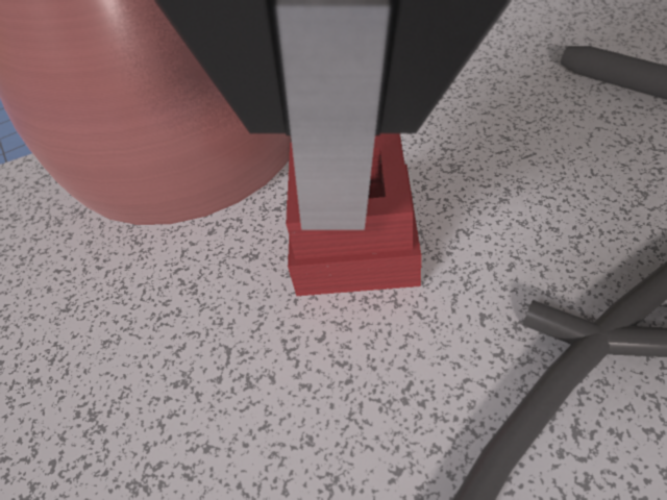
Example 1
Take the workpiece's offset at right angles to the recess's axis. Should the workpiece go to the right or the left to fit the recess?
It should go to the right.
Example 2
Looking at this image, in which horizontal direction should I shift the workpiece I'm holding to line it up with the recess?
To the right.
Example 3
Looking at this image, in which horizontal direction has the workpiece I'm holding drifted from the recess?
To the left.
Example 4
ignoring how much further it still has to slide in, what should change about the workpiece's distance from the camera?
make it farther
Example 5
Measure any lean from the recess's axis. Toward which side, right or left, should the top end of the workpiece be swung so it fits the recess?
left
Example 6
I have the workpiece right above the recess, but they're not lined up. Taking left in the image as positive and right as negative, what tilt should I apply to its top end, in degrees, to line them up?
5°
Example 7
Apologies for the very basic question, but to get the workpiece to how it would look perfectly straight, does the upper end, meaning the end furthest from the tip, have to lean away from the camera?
Yes
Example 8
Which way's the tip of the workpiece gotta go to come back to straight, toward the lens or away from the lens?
Toward
